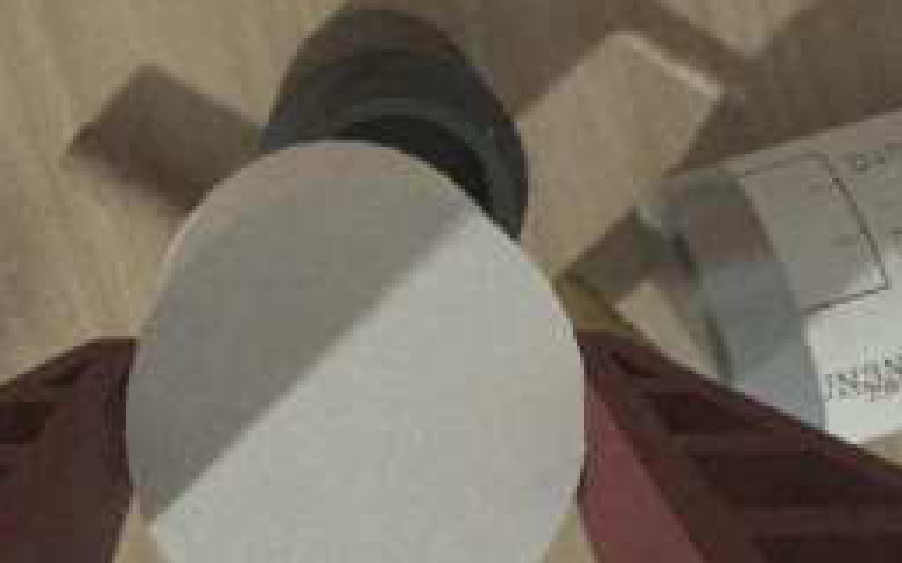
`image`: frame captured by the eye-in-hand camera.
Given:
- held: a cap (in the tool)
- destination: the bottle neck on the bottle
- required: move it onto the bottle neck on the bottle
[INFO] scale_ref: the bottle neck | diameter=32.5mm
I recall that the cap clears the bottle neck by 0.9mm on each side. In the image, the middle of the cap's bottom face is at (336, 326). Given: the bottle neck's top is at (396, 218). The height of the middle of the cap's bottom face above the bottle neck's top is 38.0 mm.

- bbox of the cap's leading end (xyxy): [152, 141, 517, 513]

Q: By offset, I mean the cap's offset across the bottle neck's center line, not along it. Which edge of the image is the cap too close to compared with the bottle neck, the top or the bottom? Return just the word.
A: bottom

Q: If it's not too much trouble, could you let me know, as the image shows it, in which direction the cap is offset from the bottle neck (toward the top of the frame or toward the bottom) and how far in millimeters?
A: Toward the bottom of the frame, 2 mm
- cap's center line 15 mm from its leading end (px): (346, 366)

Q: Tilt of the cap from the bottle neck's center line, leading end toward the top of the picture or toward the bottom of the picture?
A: down

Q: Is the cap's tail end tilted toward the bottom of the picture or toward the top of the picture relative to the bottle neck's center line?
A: up
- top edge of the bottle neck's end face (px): (396, 97)
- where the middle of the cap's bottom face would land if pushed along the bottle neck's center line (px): (338, 236)
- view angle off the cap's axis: 14 degrees
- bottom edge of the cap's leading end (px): (337, 514)
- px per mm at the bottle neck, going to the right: 7.8
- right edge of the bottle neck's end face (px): (516, 217)
